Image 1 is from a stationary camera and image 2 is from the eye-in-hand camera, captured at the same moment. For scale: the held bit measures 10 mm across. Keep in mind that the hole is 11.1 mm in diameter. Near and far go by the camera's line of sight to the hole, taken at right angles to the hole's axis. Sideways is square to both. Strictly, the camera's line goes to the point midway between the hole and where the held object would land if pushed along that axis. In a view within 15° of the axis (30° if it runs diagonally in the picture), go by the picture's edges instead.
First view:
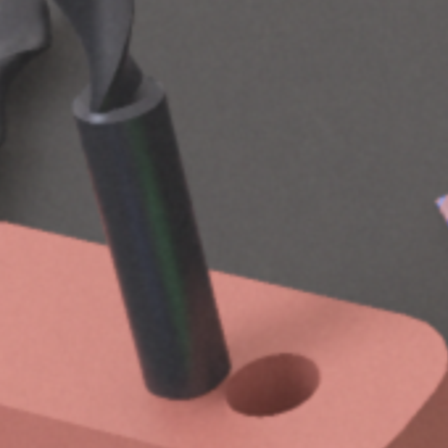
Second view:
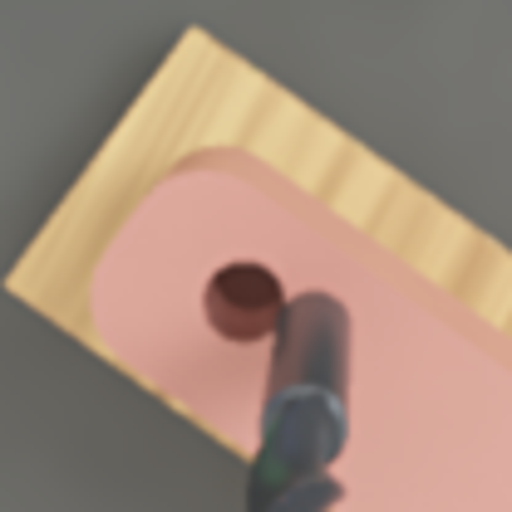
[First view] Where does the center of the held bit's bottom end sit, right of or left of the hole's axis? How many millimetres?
Left, 8.8 mm

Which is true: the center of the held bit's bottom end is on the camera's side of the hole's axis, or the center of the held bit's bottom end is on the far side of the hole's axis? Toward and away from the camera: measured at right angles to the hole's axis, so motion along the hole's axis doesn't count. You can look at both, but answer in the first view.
Far side

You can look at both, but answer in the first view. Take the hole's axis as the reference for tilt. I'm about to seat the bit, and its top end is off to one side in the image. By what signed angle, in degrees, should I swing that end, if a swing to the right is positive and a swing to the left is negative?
-2°

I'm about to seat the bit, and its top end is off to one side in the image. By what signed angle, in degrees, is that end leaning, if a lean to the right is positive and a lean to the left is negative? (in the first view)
2°

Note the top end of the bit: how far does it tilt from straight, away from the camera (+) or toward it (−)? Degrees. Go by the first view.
5°

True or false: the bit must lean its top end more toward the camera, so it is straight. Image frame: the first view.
True
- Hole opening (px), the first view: [272, 384]
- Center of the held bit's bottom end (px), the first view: [189, 380]
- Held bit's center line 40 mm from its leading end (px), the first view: [114, 84]
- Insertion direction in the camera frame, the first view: [0.07, 0.81, 0.58]
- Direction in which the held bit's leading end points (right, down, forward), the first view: [0.07, 0.86, 0.51]
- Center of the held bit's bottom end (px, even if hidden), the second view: [314, 325]
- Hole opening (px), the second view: [244, 301]
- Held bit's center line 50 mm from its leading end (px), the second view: [299, 471]
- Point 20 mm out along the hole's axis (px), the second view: [235, 334]
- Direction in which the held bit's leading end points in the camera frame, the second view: [0.01, -0.05, 1.00]
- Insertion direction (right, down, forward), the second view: [-0.01, 0.03, 1.00]
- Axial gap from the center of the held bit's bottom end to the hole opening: 0.8 mm
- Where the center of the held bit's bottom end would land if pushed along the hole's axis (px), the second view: [314, 323]
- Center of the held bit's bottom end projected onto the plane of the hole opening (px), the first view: [191, 385]
